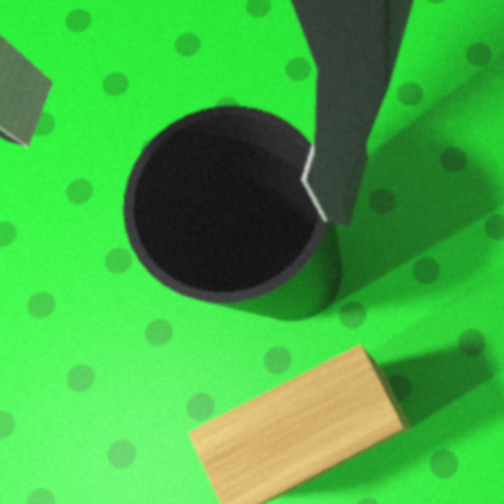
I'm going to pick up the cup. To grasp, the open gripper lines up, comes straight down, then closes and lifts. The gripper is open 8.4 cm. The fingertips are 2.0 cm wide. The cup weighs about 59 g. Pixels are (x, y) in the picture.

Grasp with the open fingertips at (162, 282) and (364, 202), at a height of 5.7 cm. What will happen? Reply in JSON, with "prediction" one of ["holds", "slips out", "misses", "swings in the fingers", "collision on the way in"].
{"prediction": "holds"}
